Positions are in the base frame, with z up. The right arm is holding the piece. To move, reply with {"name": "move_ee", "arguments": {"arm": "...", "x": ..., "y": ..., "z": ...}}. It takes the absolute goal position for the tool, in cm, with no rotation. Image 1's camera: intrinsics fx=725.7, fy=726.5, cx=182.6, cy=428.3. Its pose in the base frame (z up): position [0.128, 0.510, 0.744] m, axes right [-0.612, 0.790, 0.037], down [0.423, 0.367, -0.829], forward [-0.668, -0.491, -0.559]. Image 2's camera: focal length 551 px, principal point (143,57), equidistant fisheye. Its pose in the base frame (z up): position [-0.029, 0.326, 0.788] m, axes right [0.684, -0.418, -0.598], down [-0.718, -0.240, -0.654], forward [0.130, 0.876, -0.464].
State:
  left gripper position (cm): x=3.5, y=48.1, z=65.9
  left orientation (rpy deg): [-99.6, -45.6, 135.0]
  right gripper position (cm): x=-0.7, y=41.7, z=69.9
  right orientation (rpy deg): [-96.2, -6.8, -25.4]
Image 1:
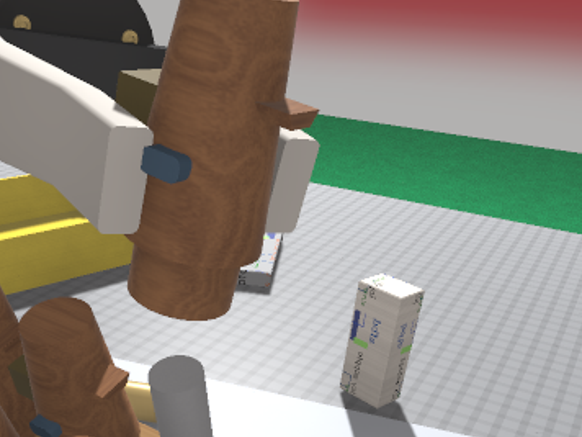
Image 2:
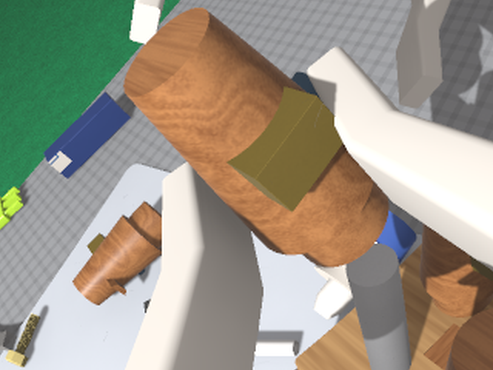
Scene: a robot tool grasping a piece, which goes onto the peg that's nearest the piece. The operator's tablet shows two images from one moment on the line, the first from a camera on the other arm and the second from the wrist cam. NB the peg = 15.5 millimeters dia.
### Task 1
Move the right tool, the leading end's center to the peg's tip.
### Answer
{"name": "move_ee", "arguments": {"arm": "right", "x": -0.9, "y": 41.6, "z": 67.5}}

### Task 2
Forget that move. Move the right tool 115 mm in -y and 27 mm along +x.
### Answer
{"name": "move_ee", "arguments": {"arm": "right", "x": 2.0, "y": 30.2, "z": 69.9}}

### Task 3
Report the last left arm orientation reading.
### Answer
[-99.6, -45.6, 135.0]
